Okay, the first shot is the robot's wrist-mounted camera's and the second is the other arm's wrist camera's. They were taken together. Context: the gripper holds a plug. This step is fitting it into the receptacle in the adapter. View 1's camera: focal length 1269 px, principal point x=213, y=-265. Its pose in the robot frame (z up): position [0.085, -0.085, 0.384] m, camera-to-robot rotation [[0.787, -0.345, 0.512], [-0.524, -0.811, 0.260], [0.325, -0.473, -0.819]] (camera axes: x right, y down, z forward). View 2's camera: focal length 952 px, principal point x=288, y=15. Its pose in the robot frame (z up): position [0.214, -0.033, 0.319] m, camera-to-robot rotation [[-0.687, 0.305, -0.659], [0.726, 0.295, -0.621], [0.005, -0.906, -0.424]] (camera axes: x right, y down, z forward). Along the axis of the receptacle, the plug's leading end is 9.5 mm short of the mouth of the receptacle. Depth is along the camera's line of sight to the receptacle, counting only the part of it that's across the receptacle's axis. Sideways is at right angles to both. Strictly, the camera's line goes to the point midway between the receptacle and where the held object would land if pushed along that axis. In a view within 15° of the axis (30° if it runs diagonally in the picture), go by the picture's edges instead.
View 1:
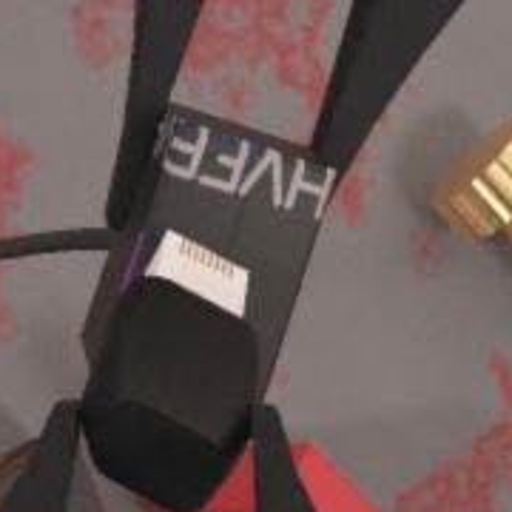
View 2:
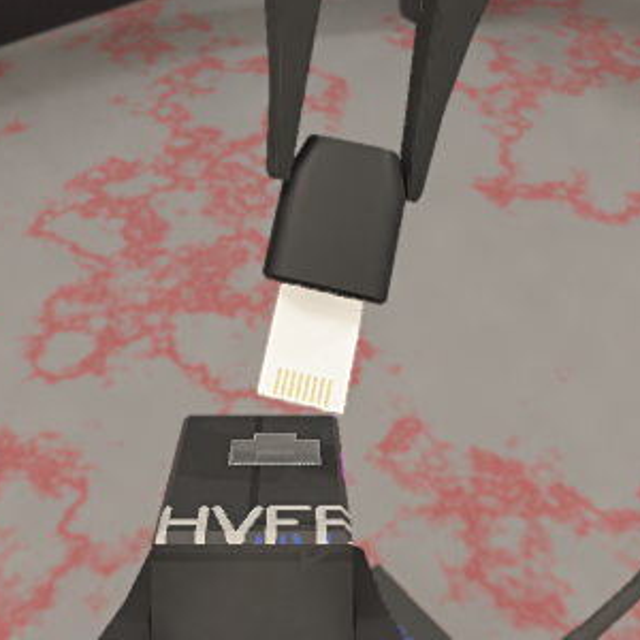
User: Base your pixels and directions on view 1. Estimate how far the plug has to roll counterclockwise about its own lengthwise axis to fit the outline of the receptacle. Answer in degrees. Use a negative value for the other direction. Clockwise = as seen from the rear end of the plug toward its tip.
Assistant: 6

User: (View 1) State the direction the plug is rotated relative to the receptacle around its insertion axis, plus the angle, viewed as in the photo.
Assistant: clockwise, 6°

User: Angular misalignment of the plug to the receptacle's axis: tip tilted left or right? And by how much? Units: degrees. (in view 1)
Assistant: right, 21°

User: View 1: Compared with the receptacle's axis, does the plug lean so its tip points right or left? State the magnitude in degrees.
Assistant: right, 21°

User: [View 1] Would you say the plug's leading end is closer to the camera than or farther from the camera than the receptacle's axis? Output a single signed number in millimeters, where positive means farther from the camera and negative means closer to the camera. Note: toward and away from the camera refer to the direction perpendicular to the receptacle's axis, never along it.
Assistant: -6.6

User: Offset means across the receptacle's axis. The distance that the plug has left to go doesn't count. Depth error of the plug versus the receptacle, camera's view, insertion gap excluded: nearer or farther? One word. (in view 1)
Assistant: nearer

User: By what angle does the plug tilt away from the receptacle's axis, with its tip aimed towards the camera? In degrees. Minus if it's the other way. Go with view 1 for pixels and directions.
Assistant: 1
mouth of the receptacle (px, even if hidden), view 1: x=193, y=299
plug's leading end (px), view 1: x=197, y=270
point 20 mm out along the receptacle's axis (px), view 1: x=225, y=357
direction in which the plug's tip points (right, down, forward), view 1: [0.10, -0.11, 0.99]
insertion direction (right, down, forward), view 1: [-0.21, 0.08, 0.97]
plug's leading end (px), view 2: x=300, y=402
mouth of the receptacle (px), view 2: x=275, y=451
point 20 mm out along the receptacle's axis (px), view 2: x=275, y=312
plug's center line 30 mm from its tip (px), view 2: x=344, y=187
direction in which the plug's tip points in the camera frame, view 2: [-0.22, 0.93, -0.29]
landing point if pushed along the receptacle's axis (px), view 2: x=300, y=472
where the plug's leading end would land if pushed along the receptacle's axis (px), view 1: x=183, y=248
